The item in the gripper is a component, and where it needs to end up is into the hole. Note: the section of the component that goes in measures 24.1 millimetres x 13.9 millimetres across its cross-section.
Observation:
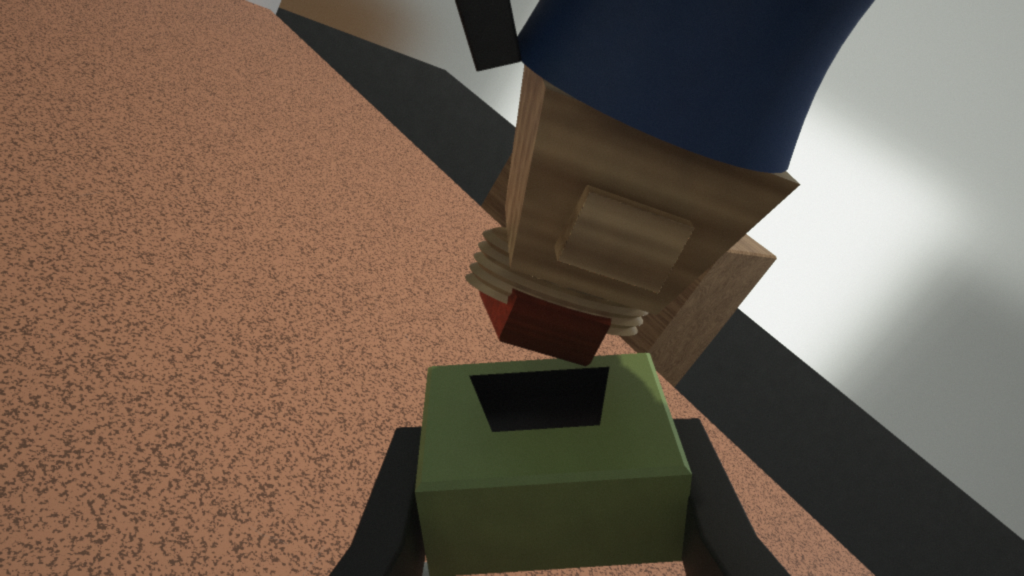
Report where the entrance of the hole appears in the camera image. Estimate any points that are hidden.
(542, 398)
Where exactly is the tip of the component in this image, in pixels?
(540, 332)
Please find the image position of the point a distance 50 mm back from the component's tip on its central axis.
(667, 64)
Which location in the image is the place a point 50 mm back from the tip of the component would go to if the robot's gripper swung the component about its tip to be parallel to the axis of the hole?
(530, 44)
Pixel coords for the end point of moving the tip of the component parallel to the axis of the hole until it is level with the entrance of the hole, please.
(541, 374)
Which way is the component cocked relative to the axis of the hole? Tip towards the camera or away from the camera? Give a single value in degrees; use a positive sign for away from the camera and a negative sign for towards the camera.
-2
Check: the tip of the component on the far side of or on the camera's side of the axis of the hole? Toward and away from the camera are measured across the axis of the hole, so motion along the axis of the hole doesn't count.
Far side
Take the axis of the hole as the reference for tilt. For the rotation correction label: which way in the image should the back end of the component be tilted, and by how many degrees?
Left, 24°
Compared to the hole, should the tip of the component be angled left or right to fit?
Right.
